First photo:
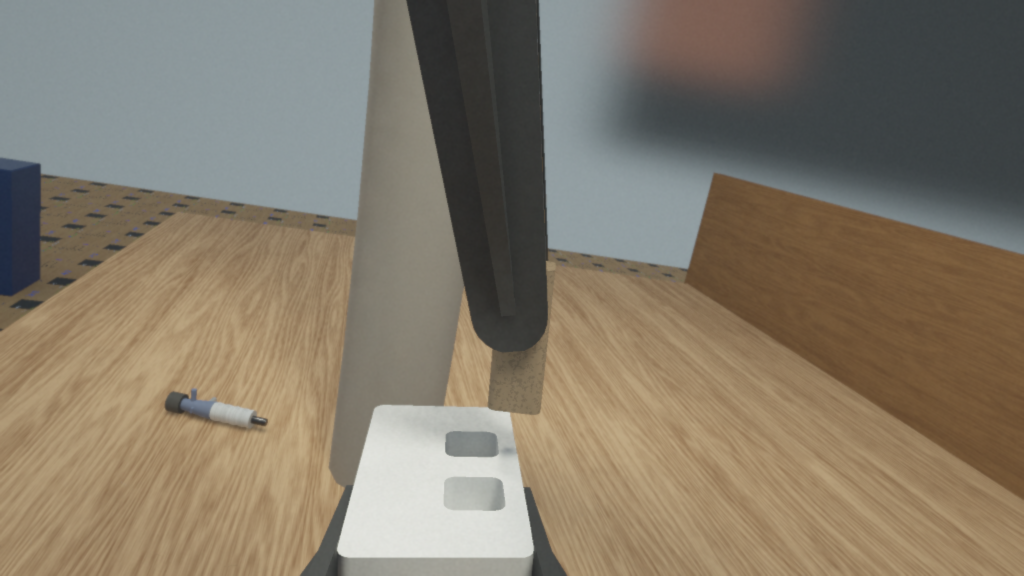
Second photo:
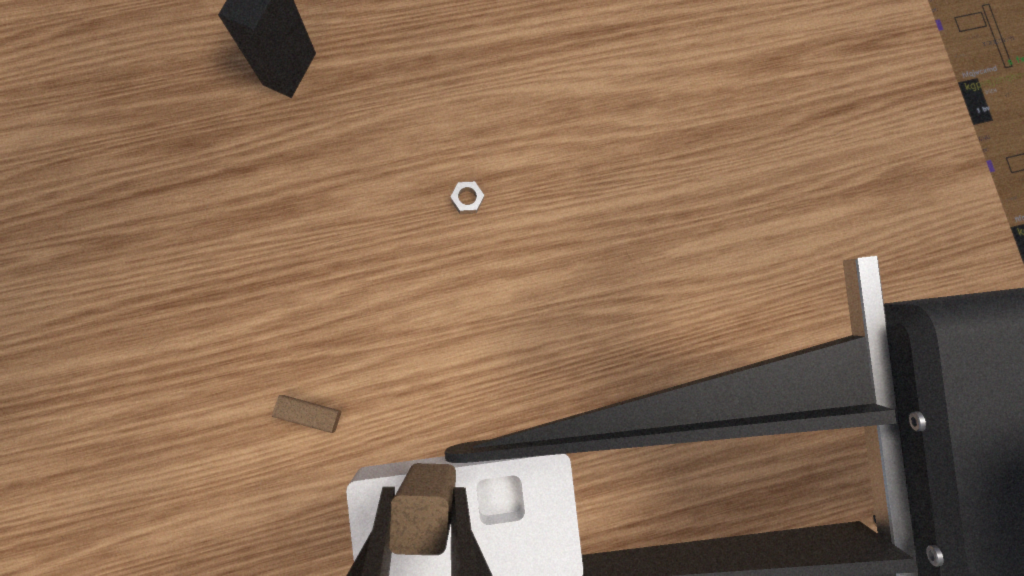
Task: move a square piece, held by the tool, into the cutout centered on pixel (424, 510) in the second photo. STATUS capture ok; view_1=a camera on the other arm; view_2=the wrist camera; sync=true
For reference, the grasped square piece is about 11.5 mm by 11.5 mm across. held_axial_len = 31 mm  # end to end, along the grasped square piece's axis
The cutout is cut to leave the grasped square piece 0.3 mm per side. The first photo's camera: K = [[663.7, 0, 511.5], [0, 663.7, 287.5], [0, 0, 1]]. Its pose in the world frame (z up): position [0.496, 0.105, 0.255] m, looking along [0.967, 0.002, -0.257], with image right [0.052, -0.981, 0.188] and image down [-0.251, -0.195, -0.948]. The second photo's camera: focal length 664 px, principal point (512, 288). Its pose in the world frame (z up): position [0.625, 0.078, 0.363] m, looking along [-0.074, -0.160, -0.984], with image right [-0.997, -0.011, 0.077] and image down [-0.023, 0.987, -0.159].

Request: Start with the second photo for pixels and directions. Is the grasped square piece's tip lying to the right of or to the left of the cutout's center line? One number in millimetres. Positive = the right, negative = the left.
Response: 0.9

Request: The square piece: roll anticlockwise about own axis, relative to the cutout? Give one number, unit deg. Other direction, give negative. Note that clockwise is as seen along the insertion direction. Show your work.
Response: Across its leading end, its midline runs from (408, 486) to (455, 488)
Matched to the cutout, that would run from (408, 490) to (455, 484)
So it's rolled about 9° clockwise
Answer: -9

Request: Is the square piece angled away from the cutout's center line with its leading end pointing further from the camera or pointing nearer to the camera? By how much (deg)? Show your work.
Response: If it were straight, the square piece would be seen about 15° from end-on
It's seen about 14° from end-on
Its back end leans 15 - 14 = 1° nearer to the camera, so its leading end points further from the camera
Answer: 1 degree further

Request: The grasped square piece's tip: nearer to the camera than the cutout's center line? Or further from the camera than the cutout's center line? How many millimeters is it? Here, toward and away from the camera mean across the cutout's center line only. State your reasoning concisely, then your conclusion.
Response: The second photo: leading end at (432, 487), cutout at (424, 510)
The first photo: leading end at (515, 402), cutout at (471, 443)
Let g be the gap along the axis, d the offset away from the second photo's camera, and s the offset to the right in the second photo
s ≈ 0.9 mm
In the second photo it looks -5.7 mm out along the axis: 0.29 g + 0.96 d - 0.01 s = -5.7
In the first photo it looks 9.3 mm out along the axis: 0.88 g + 0.11 d - 0.46 s = 9.3
Solving: g = 12.2 mm, d = -9.6 mm
Answer: 9.6 mm nearer
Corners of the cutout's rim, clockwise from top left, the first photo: (445, 430), (496, 431), (499, 457), (444, 456)
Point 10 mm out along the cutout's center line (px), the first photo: (473, 403)
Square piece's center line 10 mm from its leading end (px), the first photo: (519, 359)
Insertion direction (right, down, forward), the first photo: [-0.06, 0.96, 0.26]
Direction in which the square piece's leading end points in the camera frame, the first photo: [-0.09, 0.97, 0.22]
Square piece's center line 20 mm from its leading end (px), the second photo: (424, 509)
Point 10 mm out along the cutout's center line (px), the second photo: (422, 522)
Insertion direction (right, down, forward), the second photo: [-0.08, 0.03, 1.00]
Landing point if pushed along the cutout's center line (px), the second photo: (433, 475)
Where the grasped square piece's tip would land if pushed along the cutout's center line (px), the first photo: (511, 452)
